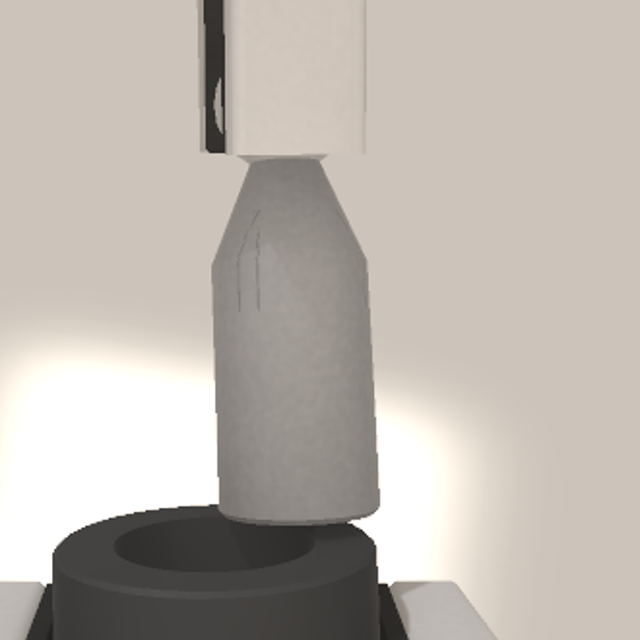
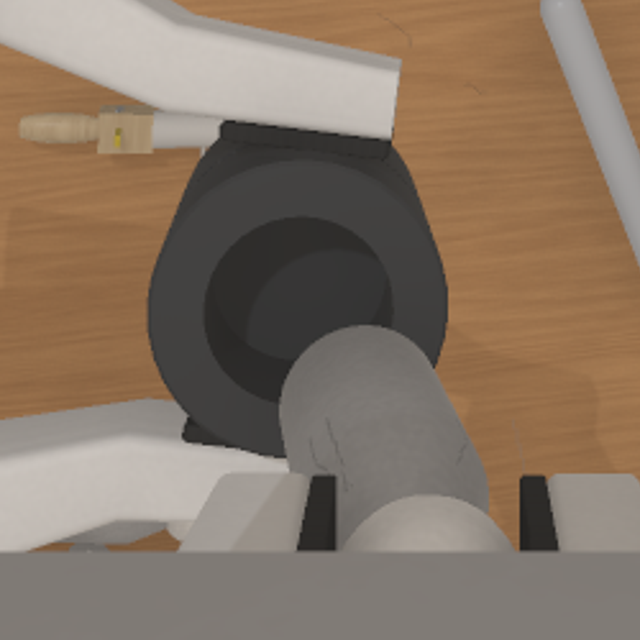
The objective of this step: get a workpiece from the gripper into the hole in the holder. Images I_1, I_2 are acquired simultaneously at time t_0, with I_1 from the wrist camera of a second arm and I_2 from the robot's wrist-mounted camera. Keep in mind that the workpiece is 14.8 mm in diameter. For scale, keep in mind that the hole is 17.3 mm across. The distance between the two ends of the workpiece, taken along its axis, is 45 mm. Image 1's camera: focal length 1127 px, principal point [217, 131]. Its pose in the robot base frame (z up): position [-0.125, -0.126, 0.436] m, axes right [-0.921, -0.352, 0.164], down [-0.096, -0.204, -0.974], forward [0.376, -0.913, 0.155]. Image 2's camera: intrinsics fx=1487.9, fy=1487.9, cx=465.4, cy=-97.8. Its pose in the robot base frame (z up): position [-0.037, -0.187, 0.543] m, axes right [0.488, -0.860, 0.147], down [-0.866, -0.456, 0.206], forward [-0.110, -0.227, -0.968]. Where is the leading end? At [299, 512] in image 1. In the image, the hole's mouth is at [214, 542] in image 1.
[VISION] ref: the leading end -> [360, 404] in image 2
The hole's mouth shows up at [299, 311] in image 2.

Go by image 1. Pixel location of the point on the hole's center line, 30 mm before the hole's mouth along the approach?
[207, 191]
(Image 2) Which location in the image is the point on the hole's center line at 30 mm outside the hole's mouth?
[296, 431]
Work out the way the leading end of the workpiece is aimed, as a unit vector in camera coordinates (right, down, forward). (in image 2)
[-0.19, -0.01, 0.98]
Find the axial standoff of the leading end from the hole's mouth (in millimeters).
0.7 mm
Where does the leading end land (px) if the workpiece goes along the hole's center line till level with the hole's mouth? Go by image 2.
[359, 401]
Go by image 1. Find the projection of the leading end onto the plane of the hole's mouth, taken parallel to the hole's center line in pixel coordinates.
[299, 520]
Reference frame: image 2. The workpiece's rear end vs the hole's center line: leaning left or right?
right
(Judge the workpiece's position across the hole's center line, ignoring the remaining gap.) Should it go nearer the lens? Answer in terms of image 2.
Yes
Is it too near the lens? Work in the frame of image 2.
No
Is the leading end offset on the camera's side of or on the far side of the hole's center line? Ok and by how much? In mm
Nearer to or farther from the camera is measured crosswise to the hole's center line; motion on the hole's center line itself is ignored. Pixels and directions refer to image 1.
far side, 6.7 mm
